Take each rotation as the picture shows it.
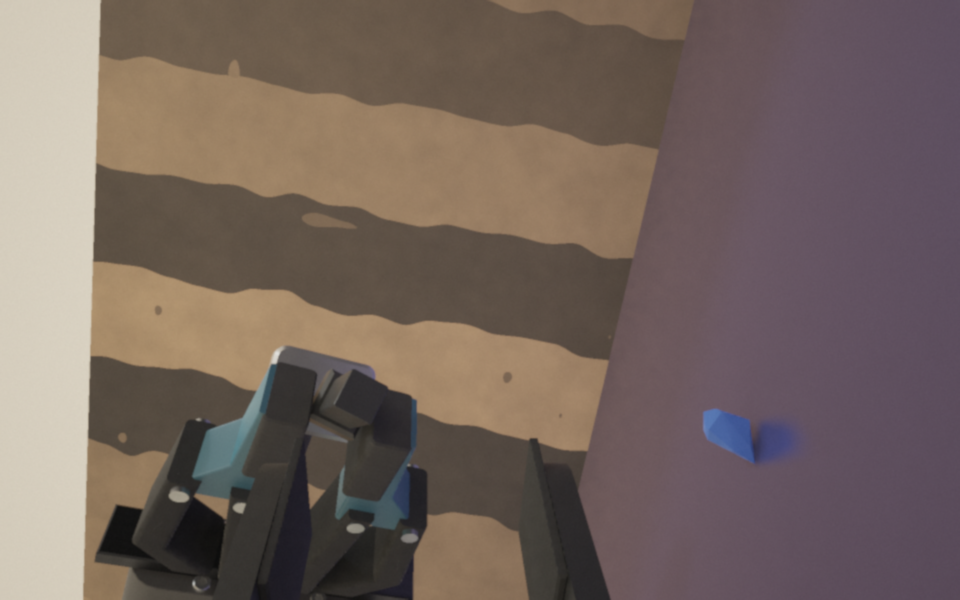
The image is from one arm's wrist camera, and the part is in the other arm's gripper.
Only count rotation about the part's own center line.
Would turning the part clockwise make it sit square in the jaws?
No
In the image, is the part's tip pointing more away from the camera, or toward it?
Toward
